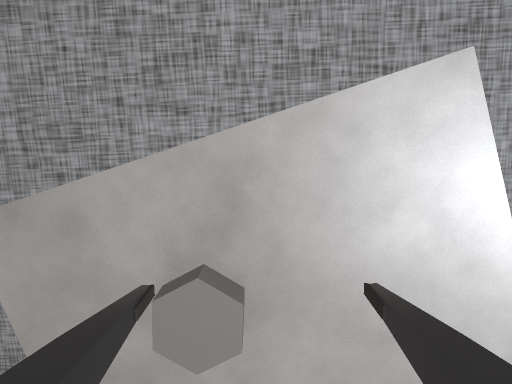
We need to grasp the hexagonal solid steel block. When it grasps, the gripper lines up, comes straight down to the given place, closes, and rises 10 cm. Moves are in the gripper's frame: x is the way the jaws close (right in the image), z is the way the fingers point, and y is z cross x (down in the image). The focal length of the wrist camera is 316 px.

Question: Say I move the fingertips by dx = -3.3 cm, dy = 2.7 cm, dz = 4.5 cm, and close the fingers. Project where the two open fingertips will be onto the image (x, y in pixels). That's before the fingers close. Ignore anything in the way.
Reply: [125, 299] and [276, 298]

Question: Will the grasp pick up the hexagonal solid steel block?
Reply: Yes
